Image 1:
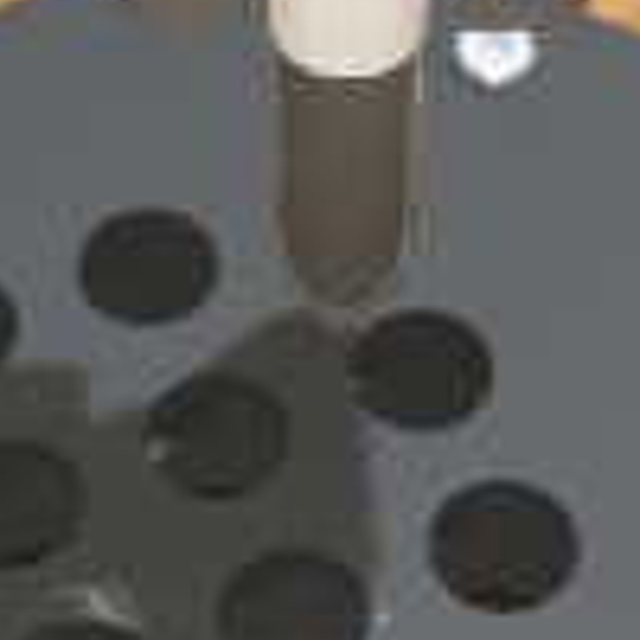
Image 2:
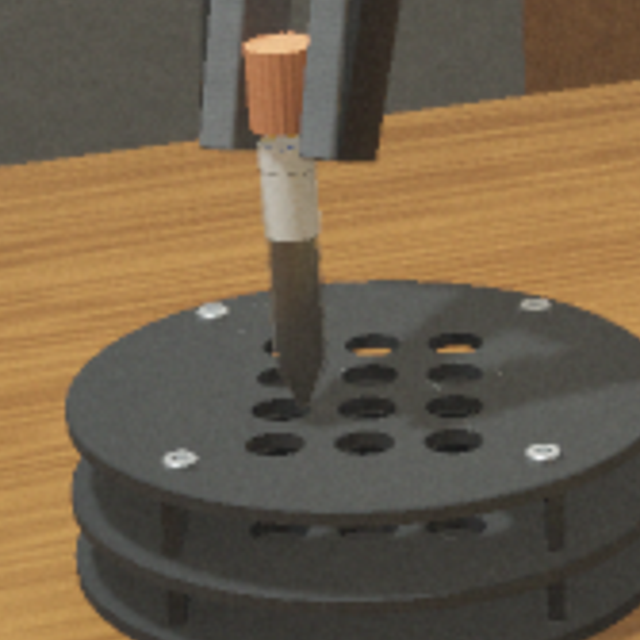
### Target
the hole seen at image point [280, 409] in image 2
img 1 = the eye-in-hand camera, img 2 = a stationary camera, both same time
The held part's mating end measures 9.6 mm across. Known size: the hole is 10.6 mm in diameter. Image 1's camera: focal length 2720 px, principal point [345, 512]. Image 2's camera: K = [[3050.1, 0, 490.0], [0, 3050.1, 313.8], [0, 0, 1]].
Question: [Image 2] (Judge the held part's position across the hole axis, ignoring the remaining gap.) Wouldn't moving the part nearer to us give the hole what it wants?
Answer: No

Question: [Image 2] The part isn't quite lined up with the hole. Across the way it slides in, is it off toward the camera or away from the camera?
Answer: toward

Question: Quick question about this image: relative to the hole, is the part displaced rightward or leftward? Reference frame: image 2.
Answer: It's displaced rightward.

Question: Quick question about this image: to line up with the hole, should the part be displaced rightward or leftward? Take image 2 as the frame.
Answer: It should be displaced leftward.
